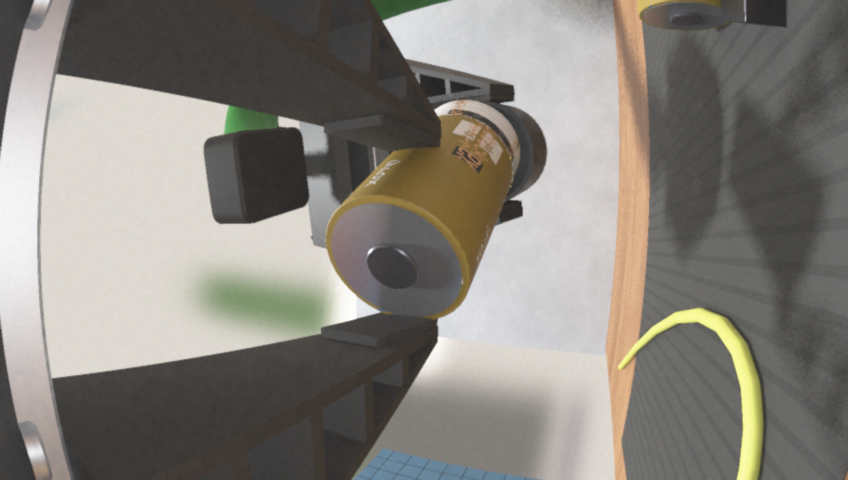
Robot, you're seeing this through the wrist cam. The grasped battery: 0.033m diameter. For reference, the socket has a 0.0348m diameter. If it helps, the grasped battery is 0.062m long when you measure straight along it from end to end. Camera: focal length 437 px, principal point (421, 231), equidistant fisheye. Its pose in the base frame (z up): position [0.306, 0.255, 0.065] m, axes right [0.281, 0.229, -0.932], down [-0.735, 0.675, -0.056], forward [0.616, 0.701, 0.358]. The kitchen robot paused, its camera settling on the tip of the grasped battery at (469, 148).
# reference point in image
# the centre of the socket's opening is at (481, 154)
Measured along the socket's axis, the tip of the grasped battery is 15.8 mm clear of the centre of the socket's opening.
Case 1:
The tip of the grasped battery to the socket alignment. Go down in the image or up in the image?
down

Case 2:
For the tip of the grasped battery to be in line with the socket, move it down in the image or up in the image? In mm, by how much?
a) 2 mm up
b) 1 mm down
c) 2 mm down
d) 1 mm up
c

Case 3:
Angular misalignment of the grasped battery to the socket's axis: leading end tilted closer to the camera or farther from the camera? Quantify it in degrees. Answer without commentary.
farther, 1 degree

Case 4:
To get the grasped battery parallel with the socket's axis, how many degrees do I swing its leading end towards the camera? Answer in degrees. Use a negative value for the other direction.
+1

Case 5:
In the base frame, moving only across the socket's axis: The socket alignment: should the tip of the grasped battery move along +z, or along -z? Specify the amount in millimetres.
+z, 1 mm

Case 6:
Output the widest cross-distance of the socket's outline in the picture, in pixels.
97 px

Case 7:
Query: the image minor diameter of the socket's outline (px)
91 px

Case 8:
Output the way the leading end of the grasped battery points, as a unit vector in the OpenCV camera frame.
[0.35, -0.55, 0.76]

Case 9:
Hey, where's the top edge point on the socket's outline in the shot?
(474, 106)

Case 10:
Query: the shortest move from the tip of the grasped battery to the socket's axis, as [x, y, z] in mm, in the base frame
[-1.4, 2.2, 1.2]

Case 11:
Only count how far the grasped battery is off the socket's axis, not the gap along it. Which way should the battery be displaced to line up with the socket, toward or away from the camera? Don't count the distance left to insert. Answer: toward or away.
away

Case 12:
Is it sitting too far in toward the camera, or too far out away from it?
Too far in toward the camera

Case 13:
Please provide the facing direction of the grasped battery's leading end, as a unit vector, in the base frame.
[0.97, 0.24, -0.02]

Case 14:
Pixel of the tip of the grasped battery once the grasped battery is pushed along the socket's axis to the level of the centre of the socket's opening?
(484, 147)

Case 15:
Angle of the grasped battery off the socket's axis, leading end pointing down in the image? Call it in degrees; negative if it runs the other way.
-21

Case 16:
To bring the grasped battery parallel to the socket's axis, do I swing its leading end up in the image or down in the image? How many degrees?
down, 21 degrees

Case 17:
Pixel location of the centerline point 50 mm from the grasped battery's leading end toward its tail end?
(412, 235)

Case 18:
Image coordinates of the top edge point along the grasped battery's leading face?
(455, 100)

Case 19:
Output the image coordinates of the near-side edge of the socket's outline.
(528, 148)
